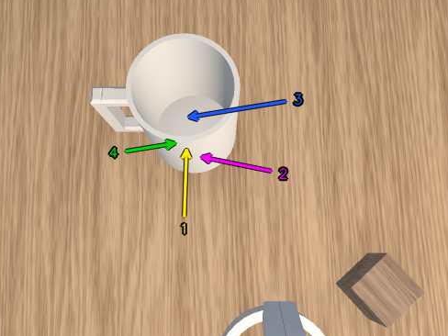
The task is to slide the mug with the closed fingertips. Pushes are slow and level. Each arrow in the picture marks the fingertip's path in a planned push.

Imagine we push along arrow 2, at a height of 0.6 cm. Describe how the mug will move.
It slides, and turns clockwise by about 15° (seen from above).
